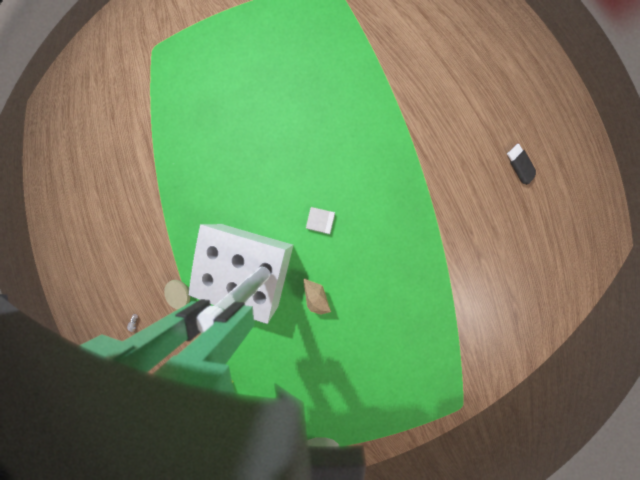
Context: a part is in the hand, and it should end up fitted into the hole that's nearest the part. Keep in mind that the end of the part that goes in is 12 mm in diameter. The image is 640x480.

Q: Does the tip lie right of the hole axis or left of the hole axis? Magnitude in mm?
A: 0.5 mm right

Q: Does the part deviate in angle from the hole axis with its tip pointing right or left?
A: right

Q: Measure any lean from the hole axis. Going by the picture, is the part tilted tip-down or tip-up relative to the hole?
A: tip-up

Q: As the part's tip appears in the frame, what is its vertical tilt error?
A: Tip tilted up
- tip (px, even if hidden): (263, 273)
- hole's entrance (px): (265, 269)
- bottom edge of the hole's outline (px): (265, 277)
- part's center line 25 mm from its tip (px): (252, 283)
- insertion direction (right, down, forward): [0.01, -0.04, 1.00]
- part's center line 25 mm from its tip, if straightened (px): (254, 280)
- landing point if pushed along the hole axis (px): (266, 271)
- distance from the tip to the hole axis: 1.4 mm
